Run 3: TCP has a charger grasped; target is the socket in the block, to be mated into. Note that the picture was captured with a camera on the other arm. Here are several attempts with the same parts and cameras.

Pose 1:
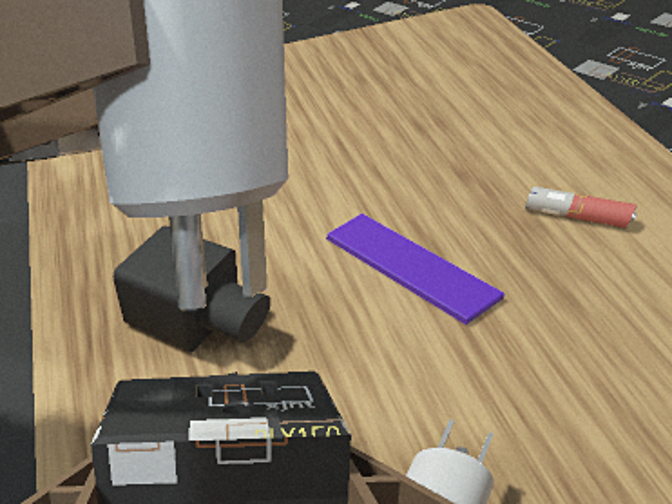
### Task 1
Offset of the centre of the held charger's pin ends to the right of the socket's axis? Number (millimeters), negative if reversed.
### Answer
-4

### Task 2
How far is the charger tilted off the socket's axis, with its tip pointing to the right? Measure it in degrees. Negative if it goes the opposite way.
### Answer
3

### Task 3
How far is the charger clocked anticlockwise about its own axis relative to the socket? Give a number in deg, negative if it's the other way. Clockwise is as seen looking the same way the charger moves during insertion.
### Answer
-31

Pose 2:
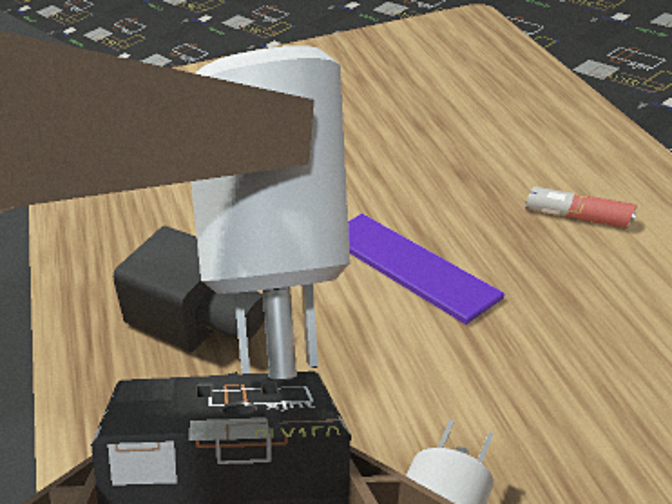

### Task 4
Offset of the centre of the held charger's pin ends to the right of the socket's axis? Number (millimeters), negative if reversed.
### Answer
8

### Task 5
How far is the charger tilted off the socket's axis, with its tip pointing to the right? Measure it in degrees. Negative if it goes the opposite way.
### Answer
4

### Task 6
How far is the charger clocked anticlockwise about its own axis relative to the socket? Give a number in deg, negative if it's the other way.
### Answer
-1
